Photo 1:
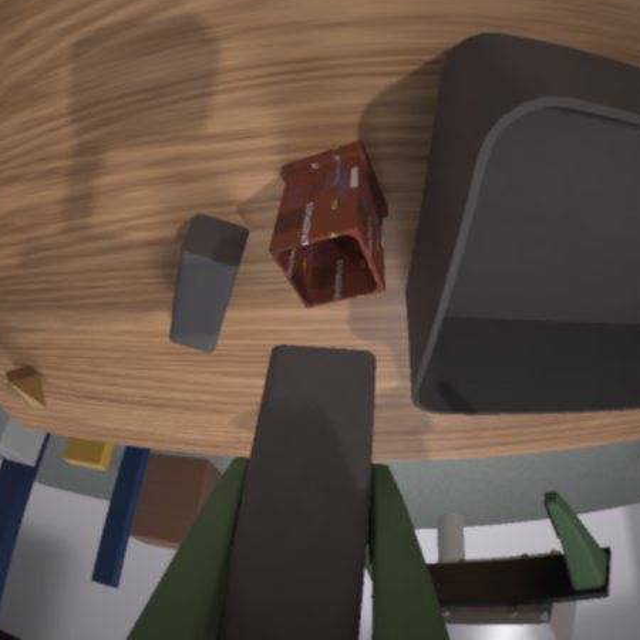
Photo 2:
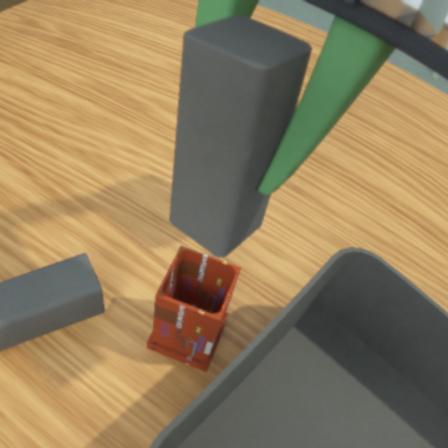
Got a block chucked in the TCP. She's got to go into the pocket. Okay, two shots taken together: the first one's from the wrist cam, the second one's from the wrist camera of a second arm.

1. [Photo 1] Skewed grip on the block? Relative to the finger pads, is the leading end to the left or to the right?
right
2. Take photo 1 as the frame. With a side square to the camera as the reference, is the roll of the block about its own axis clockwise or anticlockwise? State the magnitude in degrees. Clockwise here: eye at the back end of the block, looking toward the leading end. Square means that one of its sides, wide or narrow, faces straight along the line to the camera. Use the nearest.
4.3 deg anticlockwise
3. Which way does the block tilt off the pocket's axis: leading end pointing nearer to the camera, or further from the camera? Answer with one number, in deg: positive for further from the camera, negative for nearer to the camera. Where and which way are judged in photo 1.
+0.6
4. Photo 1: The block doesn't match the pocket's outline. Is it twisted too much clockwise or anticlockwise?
clockwise
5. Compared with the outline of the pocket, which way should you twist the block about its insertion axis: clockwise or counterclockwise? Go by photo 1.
Twist it counterclockwise.
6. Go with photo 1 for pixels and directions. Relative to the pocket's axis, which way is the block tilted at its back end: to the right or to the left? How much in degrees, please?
1.5 deg left
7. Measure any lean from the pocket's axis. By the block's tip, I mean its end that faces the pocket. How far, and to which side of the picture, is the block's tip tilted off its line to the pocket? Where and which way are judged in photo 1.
1.5° to the right
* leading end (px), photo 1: [324, 374]
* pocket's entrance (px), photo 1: [328, 272]
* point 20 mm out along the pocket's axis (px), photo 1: [324, 321]
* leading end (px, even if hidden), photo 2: [216, 221]
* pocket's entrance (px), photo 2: [199, 280]
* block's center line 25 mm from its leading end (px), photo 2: [226, 168]
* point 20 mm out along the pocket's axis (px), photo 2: [205, 252]
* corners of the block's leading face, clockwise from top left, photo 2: [167, 220], [211, 188], [263, 223], [220, 260]
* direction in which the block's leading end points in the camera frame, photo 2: [-0.05, 0.55, 0.83]
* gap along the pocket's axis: 38 mm
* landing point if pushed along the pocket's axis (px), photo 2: [202, 281]
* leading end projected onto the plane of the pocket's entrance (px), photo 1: [332, 271]
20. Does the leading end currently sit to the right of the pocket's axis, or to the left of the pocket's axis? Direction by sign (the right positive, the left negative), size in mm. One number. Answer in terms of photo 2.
+1
